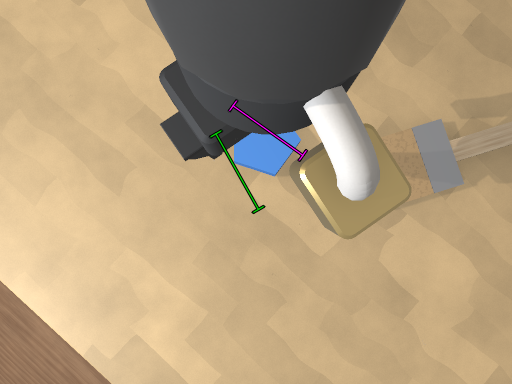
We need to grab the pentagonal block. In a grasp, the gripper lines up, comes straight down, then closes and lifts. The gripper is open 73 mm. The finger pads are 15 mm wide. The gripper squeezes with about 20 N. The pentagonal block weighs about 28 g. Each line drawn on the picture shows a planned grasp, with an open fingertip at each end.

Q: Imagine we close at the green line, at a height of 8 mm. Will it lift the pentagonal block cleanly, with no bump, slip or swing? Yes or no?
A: No
